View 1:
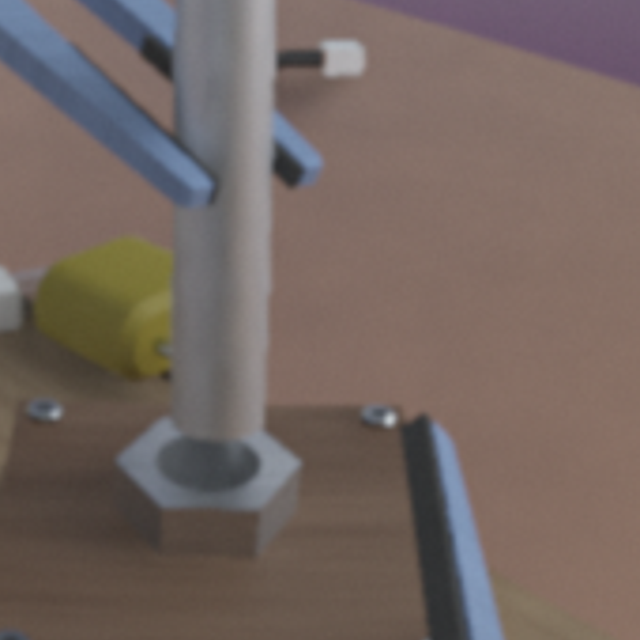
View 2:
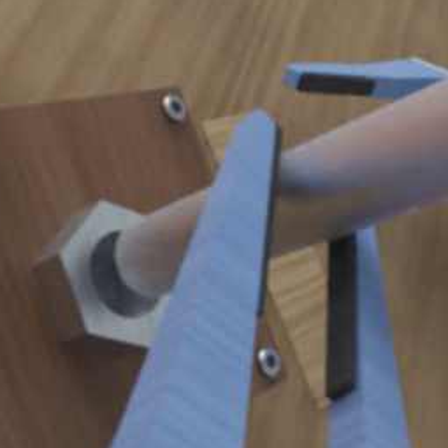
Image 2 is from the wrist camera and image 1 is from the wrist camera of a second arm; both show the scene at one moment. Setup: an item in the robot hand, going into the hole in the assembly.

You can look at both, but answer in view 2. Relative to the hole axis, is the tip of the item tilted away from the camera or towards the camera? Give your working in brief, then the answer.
Tip at [150, 257]
50 mm back along its center line: [339, 183]
If it were straight, that would be at [363, 168]
The difference has a component of 25.2 px towards the camera
At about 3.84 px/mm, that's 25.2 / 3.84 = 6.6 mm
Its rear end leans asin(6.6 / 50) = 8° that way, so its tip points away from the camera
=> away
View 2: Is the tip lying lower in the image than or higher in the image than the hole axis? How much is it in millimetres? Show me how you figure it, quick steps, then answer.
Tip at [150, 257], hole at [127, 273]
Gap along the axis ≈ 7.5 mm
Pushed straight in, it lands at [125, 268]
Its miss has a component of 5.8 px up in the image
Scale that way ≈ 5.33 px/mm
Offset = 5.8 / 5.33 = 1.1 mm
=> higher, 1.1 mm
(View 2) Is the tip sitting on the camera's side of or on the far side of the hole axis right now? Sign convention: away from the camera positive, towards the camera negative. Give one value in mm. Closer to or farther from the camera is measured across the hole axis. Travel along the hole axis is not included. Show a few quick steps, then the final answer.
View 2: tip at [150, 257], hole at [127, 273]
View 1: tip at [217, 421], hole at [208, 461]
Let g be the gap along the axis, d the offset away from view 2's camera, and s the offset downward in view 2
s ≈ -1.1 mm
In view 2 it looks 4.8 mm out along the axis: 0.65 g + 0.76 d = 4.8
In view 1 it looks 6.4 mm out along the axis: 0.84 g - 0.55 d - 0.06 s = 6.4
Solving: g = 7.5 mm, d = -0.1 mm
=> -0.1
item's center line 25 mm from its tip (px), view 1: [220, 268]
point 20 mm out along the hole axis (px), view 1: [214, 351]
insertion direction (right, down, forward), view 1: [-0.02, 0.94, 0.35]
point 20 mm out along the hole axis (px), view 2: [198, 244]
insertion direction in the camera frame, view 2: [-0.73, 0.34, 0.60]
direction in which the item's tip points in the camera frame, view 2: [-0.65, 0.30, 0.70]
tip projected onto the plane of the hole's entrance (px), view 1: [215, 461]
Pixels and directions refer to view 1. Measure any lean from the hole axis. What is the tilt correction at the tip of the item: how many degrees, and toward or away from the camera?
7° away from the camera
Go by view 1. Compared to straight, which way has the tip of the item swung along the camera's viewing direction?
Toward the camera
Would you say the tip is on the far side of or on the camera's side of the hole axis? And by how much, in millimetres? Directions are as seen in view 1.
far side, 0.2 mm
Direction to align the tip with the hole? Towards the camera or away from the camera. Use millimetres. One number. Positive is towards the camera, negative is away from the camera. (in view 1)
0.2
